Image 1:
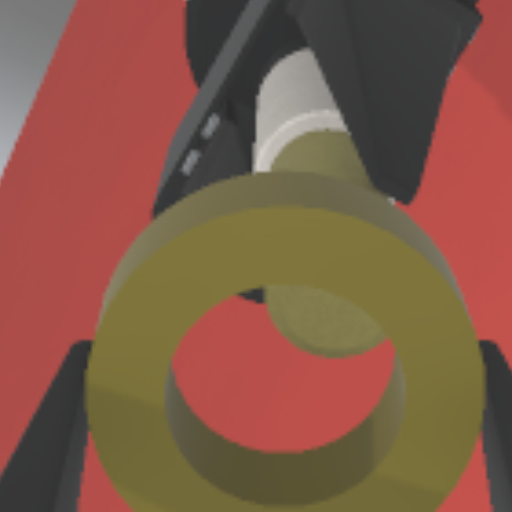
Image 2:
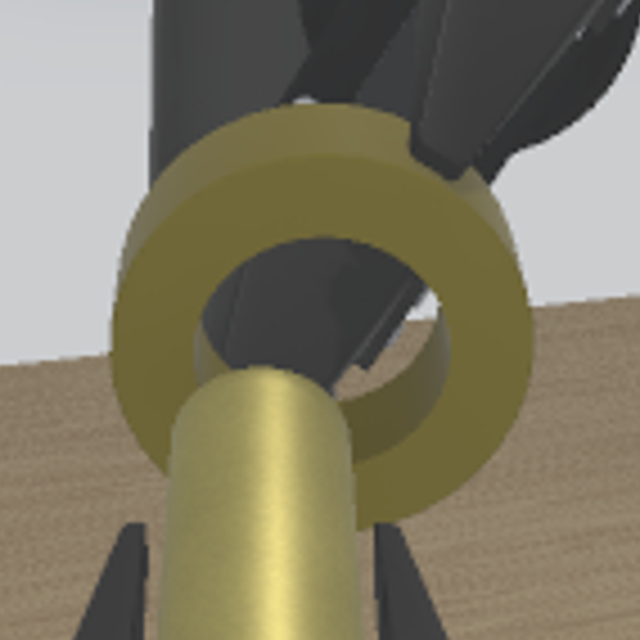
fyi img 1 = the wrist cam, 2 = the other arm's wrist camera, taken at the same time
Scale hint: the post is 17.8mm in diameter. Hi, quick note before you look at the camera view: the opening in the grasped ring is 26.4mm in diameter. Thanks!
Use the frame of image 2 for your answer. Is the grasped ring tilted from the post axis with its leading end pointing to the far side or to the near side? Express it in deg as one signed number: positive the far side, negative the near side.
-1
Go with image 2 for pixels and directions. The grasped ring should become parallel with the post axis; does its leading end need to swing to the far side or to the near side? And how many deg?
1° to the far side
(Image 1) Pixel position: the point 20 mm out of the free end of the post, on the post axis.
[342, 354]
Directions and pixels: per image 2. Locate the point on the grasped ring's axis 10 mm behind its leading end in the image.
[319, 314]
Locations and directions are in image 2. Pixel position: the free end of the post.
[260, 437]
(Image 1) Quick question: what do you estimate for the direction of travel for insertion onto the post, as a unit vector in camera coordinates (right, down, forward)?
[0.02, -0.34, 0.94]
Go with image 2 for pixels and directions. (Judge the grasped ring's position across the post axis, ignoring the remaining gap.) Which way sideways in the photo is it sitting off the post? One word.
right
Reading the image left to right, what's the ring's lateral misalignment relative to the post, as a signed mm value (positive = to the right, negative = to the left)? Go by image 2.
+6.4 mm
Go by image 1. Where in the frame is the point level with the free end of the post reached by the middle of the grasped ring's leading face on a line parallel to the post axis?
[282, 322]
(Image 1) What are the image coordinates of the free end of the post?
[337, 295]
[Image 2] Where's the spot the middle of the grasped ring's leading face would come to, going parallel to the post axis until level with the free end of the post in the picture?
[324, 402]
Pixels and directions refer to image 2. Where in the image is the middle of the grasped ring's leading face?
[321, 356]
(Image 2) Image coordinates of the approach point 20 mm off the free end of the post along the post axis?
[260, 345]
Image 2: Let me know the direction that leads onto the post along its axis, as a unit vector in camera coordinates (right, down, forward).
[0.00, 0.53, -0.85]
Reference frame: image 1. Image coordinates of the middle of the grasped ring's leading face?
[282, 350]
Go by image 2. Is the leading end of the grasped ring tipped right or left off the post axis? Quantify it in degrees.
0°
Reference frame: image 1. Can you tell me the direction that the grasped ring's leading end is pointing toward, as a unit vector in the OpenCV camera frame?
[0.00, -0.35, 0.94]
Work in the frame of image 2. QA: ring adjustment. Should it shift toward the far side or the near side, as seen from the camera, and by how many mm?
Far side, 3.9 mm
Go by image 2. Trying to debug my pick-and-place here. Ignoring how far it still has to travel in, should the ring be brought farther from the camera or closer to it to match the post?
Farther
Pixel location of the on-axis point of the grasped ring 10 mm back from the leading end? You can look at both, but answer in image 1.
[284, 382]
